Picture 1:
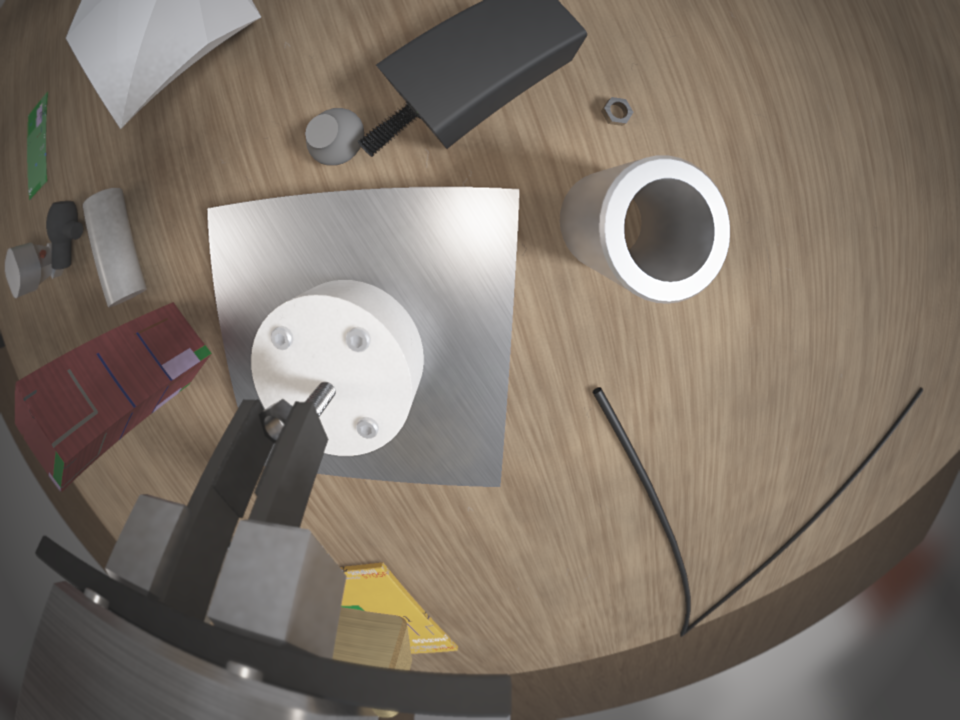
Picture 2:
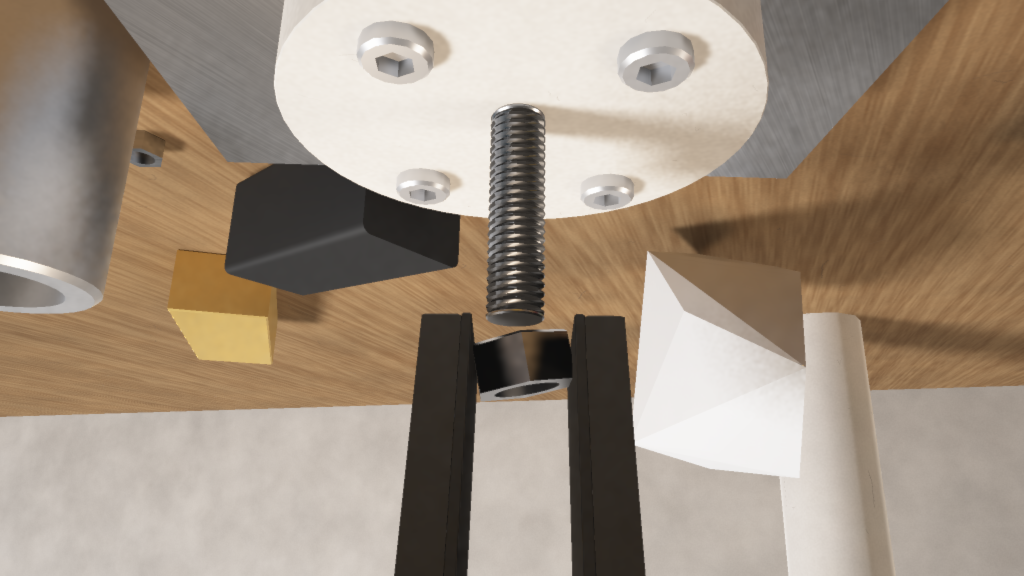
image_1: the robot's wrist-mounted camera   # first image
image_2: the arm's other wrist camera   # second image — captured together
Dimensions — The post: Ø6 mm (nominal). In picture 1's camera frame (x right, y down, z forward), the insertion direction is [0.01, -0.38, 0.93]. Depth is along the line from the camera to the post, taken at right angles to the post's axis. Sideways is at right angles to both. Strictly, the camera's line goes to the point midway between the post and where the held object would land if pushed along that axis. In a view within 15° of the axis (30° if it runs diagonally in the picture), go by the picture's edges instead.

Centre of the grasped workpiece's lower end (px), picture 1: (288, 418)
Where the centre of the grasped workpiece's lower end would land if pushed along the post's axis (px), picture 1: (290, 415)

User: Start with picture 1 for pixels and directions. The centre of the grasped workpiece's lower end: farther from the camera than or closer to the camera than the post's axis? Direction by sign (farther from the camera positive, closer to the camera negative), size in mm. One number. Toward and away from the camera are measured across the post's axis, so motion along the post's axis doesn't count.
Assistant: -3

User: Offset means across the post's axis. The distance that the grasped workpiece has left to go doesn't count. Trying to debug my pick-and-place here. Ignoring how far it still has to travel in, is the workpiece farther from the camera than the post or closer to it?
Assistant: Closer
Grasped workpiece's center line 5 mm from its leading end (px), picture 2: (526, 389)
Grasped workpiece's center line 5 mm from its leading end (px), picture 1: (275, 428)

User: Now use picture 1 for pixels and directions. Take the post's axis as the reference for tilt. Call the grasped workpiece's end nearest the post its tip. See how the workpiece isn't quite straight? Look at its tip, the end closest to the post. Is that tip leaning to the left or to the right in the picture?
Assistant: Right

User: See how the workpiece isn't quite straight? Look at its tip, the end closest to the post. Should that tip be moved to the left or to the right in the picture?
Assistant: Left
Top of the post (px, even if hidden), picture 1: (295, 430)
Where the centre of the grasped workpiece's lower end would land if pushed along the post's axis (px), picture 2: (518, 330)
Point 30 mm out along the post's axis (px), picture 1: (235, 513)
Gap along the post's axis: 1 mm
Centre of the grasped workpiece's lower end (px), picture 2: (518, 341)
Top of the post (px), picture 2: (515, 319)
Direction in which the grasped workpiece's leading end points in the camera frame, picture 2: [-0.17, -0.94, 0.28]
